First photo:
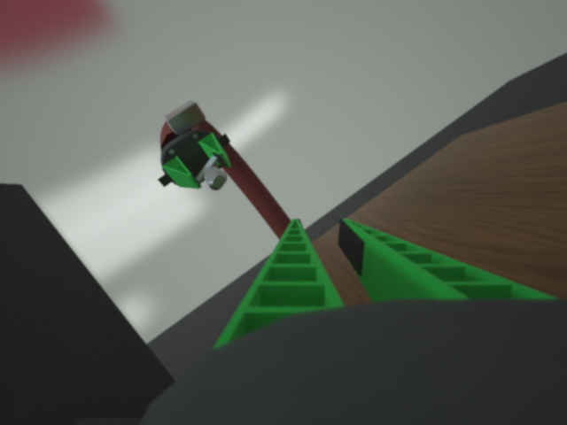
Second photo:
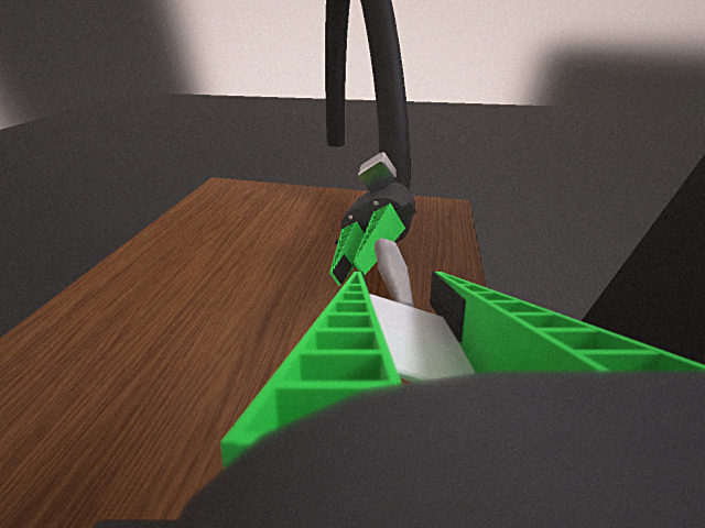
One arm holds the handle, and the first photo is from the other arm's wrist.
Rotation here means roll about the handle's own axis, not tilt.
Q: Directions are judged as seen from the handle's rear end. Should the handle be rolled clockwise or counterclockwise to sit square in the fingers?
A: counterclockwise
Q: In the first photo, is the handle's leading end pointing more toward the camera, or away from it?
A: toward
